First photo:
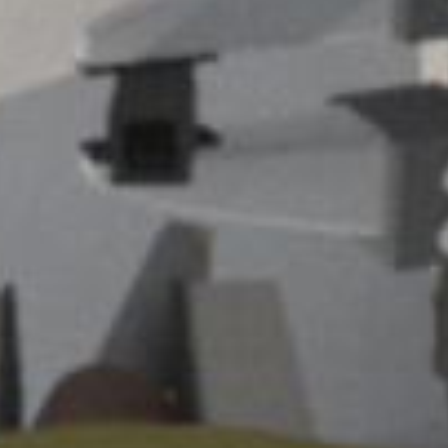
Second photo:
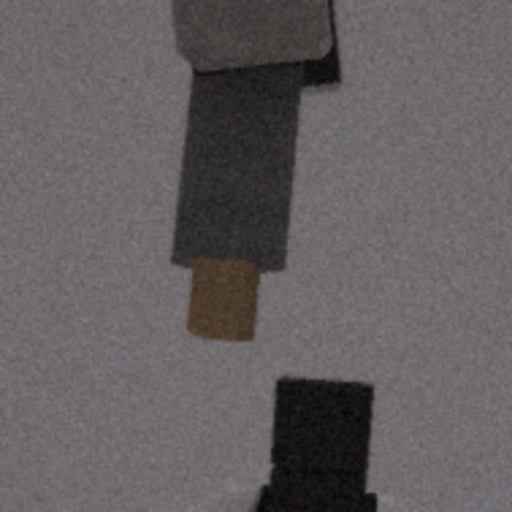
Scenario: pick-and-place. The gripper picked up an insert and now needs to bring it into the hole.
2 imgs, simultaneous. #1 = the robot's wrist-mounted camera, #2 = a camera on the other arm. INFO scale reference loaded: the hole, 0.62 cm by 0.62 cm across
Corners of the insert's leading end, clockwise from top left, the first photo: [167, 217], [216, 226], [209, 271], [160, 262]
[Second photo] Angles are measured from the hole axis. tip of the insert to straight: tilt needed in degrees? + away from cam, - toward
+7.9°
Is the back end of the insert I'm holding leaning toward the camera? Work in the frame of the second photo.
No.
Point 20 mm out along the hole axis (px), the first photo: [138, 218]
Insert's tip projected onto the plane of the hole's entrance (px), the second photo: [217, 375]
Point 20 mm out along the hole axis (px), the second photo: [340, 175]
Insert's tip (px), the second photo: [220, 336]
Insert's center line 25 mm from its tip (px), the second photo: [245, 84]
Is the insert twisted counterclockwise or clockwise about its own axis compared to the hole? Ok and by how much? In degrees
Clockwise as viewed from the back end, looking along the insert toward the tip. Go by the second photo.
Clockwise, 9.1°
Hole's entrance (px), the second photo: [326, 381]
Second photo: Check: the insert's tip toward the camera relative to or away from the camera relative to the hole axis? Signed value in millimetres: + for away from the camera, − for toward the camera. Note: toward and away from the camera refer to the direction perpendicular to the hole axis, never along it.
-3.3
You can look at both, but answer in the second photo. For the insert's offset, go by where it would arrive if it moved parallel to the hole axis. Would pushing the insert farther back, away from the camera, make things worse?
No
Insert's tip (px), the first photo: [188, 244]
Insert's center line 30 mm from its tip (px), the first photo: [131, 377]
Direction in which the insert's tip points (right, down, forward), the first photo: [0.24, -0.43, 0.87]
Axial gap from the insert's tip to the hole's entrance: 3.6 mm
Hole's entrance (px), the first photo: [149, 147]
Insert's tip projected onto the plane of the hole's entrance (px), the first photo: [189, 231]
